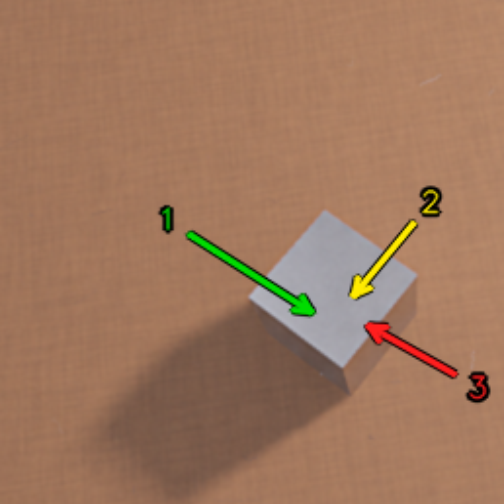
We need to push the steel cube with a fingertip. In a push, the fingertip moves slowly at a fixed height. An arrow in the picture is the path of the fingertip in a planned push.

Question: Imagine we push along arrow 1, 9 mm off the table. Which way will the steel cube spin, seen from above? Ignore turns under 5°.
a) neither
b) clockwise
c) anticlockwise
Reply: c
